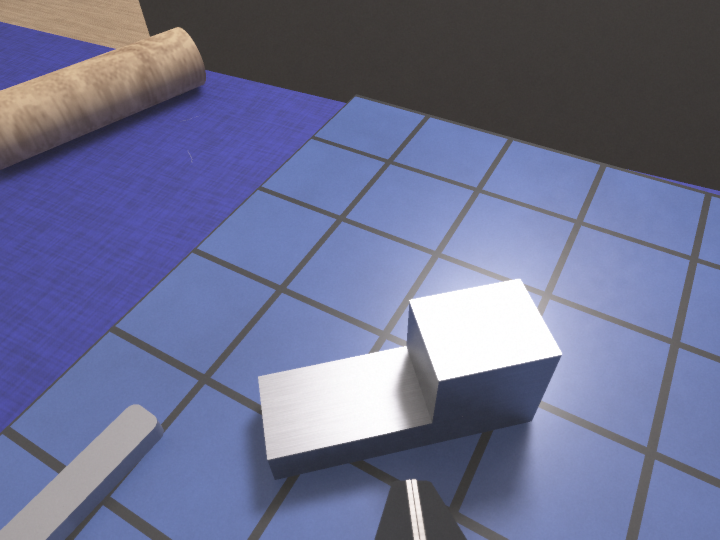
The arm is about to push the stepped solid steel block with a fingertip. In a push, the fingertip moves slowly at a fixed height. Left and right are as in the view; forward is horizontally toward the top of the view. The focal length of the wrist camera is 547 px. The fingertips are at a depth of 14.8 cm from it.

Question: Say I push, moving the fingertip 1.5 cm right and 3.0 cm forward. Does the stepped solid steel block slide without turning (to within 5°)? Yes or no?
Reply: No

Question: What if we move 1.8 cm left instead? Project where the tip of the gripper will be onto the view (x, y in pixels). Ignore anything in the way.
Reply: (344, 486)
